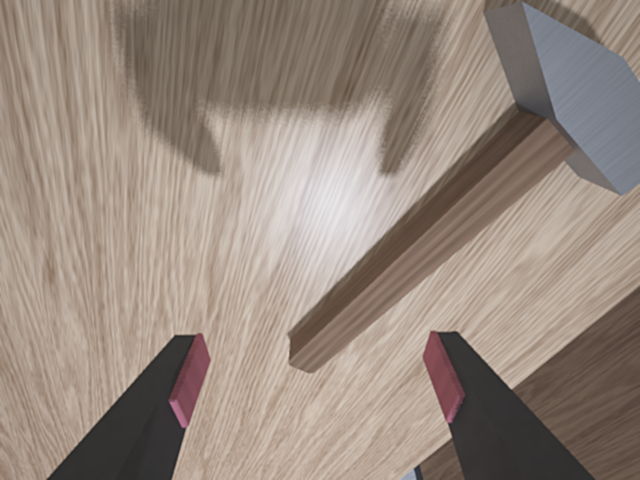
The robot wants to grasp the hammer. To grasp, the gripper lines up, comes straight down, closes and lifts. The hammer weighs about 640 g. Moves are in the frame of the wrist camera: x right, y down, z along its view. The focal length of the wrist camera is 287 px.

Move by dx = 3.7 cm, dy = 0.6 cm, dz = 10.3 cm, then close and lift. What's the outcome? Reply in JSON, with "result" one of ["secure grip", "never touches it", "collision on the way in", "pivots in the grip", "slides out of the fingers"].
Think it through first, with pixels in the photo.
Open fingertips: (311, 303) and (424, 302)
Their height above the table: 0.8 cm
Way in: clear.
The fingers overlap it by 1.4 cm from their tips.
Width at the pads: 4.1 cm
Once gripped, the pads press on it about 25° from head-on.
Weight: about 640 g
Center of mass: (553, 137), 15.1 cm horizontally from the middle of where it's gripped
That's more twist than the pads can resist.
Answer: {"result": "pivots in the grip"}
